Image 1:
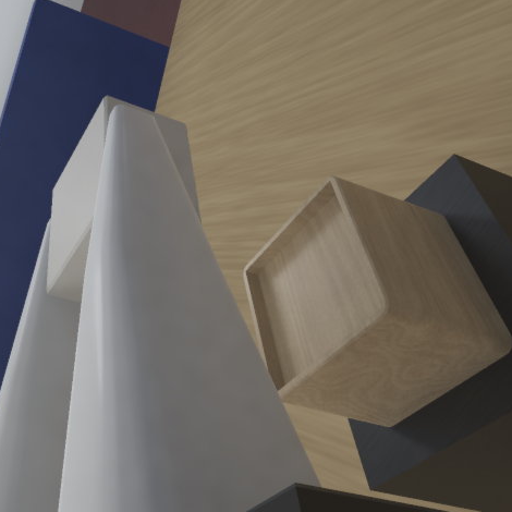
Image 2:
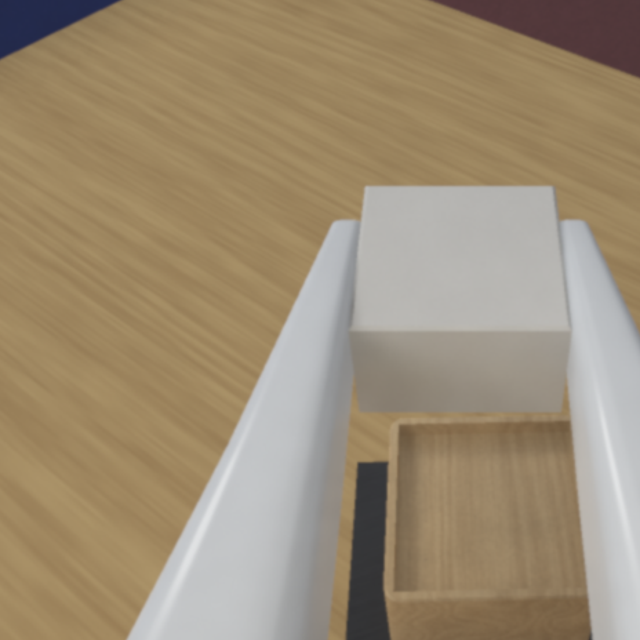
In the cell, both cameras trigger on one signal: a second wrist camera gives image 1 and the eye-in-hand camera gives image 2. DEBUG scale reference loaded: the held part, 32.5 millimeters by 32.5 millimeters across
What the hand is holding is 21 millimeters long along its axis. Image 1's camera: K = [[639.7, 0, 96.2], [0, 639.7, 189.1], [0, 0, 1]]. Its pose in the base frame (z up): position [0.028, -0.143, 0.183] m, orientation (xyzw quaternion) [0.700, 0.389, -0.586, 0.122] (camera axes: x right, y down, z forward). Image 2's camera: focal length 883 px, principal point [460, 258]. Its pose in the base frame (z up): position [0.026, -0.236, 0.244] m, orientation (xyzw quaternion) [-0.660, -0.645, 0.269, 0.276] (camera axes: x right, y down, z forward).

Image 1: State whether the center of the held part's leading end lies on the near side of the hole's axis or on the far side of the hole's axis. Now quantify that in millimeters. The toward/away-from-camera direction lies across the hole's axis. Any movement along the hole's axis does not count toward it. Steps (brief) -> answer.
Image 1: leading end at [159, 219], hole at [302, 286]
Image 2: leading end at [460, 337], hole at [488, 499]
Let g be the gap along the axis, d the offset away from image 1's camera, and s the offset downward in image 1
s ≈ -5.2 mm
In image 1 it looks 33.7 mm out along the axis: 0.81 g + 0.58 d + 0.01 s = 33.7
In image 2 it looks -6.2 mm across the axis (right is positive): -0.74 d - 0.67 s = -6.2
Solving: g = 32.3 mm, d = 13.1 mm
Answer: Far side, 13.1 mm
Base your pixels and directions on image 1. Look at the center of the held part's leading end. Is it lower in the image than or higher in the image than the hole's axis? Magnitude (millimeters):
Higher, 5.2 mm
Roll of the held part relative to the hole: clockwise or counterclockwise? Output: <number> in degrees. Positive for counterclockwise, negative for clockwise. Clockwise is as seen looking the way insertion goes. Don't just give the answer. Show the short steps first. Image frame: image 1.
Across its leading end, its midline runs from [130, 258] to [194, 174]
Matched to the hole, that would run from [130, 260] to [193, 172]
So it's rolled about 1° clockwise
Answer: -1
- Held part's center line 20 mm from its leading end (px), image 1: [79, 194]
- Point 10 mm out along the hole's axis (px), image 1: [264, 275]
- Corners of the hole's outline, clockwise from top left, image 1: [330, 180], [381, 307], [273, 394], [245, 271]
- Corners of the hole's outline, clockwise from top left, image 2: [398, 424], [570, 420], [593, 587], [393, 591]
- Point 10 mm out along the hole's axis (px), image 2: [490, 471]
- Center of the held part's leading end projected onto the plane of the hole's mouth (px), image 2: [460, 441]
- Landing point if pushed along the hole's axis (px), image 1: [276, 255]
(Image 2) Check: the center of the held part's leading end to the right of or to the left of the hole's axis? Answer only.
Left
